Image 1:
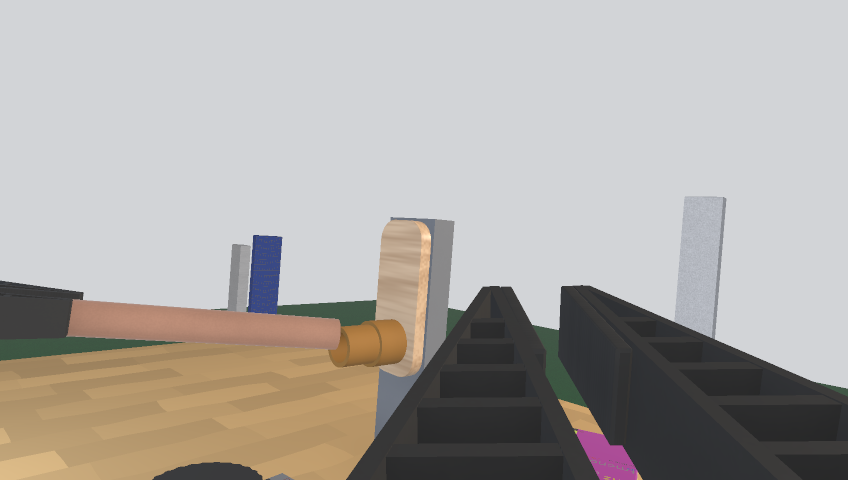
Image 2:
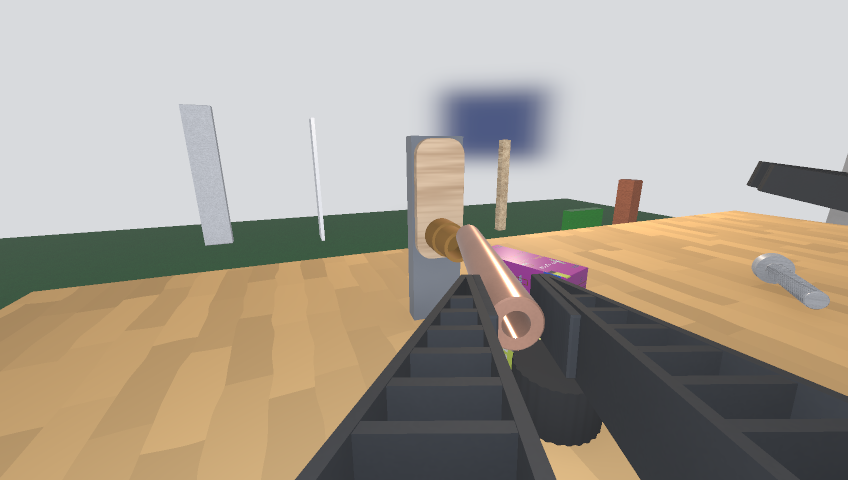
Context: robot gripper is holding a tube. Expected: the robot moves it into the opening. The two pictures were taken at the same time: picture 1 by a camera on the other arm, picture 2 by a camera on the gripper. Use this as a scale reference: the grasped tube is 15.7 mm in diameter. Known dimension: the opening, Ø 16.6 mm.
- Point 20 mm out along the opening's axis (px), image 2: (472, 255)
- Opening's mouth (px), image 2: (459, 247)
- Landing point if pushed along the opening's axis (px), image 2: (465, 235)
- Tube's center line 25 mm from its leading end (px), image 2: (472, 244)
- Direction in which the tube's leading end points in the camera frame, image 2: [0.01, -0.20, 0.98]
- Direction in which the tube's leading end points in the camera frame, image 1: [0.91, 0.13, 0.40]
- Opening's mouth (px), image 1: (338, 347)
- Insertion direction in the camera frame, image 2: [-0.31, -0.26, 0.91]
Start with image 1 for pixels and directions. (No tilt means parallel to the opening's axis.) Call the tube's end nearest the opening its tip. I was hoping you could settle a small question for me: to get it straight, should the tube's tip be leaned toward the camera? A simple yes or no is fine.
No
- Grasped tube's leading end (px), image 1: (336, 334)
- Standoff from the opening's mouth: 0.46 cm
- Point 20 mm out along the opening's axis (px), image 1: (304, 350)
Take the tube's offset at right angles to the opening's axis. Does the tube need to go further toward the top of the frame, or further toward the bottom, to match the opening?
Further toward the bottom
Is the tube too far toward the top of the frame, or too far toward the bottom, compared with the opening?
Too far toward the top
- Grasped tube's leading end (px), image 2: (468, 236)
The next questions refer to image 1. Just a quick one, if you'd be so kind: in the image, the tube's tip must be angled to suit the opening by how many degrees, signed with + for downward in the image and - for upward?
-9°
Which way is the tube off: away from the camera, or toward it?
toward
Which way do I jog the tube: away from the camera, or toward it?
away
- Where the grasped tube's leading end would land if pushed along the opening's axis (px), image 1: (343, 333)
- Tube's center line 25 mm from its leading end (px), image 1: (287, 331)
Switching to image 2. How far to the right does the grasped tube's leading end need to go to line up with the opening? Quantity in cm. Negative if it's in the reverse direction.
-0.41
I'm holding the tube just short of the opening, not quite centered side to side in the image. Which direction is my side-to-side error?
Rightward.
